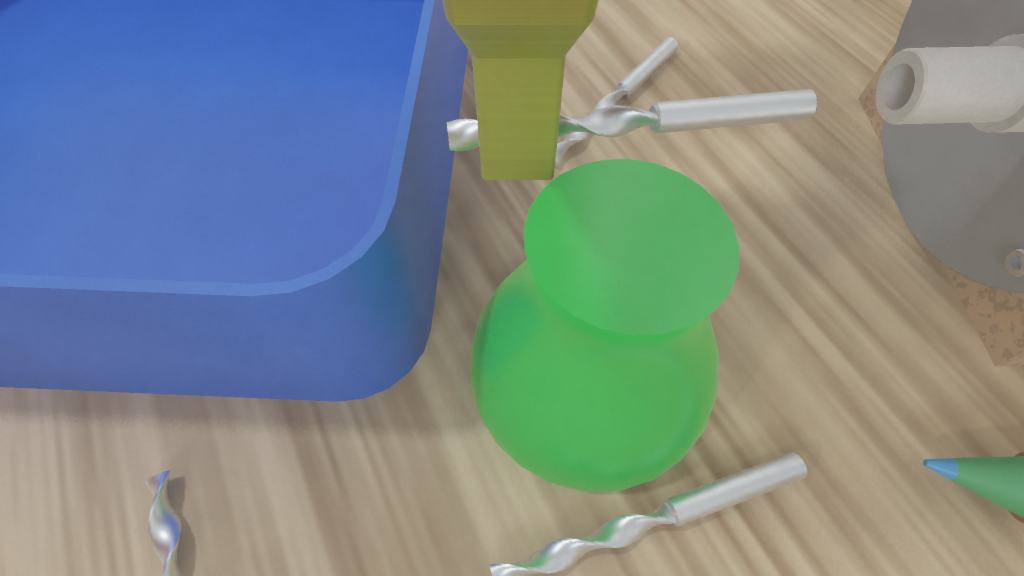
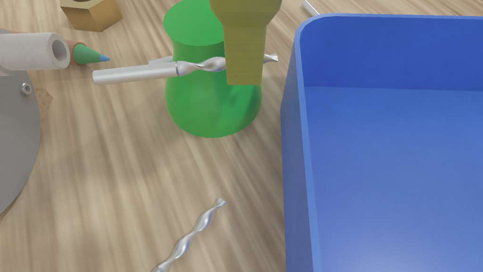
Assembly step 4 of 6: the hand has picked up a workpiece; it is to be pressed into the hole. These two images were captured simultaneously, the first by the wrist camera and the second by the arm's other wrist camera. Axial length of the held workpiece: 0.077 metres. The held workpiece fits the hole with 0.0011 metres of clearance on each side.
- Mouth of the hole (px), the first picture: x=898, y=87
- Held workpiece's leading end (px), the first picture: x=810, y=104
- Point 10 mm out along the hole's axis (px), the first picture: x=847, y=88
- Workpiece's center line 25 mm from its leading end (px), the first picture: x=696, y=114
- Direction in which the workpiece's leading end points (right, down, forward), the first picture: [0.99, -0.11, 0.09]
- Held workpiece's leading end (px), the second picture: x=95, y=78
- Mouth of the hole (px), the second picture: x=59, y=51
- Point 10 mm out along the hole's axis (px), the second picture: x=85, y=50
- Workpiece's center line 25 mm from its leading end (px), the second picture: x=155, y=71
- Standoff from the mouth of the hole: 11 mm
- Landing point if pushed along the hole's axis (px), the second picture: x=68, y=79
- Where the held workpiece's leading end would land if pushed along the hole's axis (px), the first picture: x=860, y=103
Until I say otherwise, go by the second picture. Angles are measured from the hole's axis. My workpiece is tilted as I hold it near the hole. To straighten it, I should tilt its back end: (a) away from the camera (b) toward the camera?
b
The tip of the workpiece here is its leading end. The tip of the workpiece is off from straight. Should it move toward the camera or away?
away
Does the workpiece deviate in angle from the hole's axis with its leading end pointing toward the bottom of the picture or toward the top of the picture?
Down
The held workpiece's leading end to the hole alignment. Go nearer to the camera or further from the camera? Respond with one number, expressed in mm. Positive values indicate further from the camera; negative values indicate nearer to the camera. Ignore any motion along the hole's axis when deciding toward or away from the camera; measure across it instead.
-2
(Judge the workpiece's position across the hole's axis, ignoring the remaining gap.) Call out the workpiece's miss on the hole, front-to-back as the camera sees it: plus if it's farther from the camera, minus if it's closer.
+2 mm
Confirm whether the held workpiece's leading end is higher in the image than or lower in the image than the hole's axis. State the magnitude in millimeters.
11 mm lower
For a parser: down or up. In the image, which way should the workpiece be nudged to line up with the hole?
up
